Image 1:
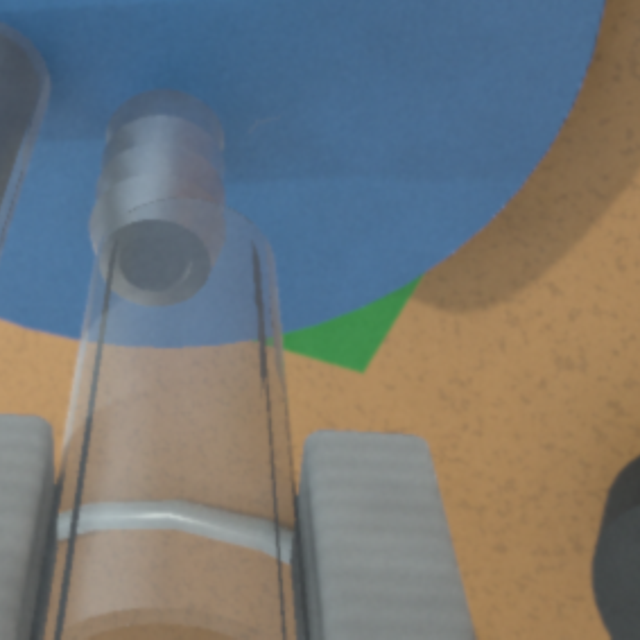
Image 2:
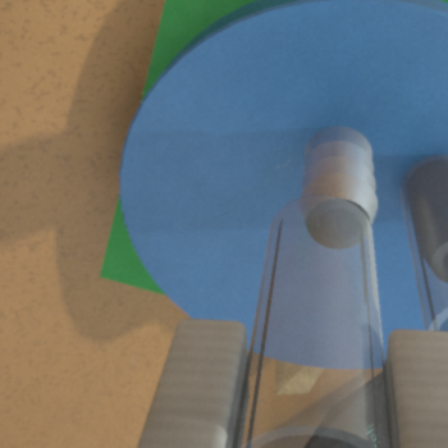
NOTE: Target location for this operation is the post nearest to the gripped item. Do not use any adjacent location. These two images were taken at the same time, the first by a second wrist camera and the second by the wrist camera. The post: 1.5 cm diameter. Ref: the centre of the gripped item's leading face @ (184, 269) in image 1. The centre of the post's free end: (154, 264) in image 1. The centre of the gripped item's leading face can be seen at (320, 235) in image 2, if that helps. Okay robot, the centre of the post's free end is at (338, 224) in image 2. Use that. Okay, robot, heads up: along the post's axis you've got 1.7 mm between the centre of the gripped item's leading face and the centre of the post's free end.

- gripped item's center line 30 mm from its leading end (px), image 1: (173, 570)
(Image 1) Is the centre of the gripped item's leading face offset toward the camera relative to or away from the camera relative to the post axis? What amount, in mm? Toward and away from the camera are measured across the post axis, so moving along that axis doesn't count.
toward, 1.2 mm
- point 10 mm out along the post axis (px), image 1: (148, 339)
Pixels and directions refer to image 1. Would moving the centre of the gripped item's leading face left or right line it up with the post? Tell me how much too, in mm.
left, 3.1 mm
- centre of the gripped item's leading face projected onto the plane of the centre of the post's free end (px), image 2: (321, 228)
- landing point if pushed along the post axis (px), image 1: (185, 257)
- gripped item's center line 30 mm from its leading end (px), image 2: (314, 405)
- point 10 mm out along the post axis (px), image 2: (338, 266)
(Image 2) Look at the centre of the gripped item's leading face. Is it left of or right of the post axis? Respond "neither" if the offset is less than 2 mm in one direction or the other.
left
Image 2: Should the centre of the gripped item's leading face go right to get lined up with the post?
yes
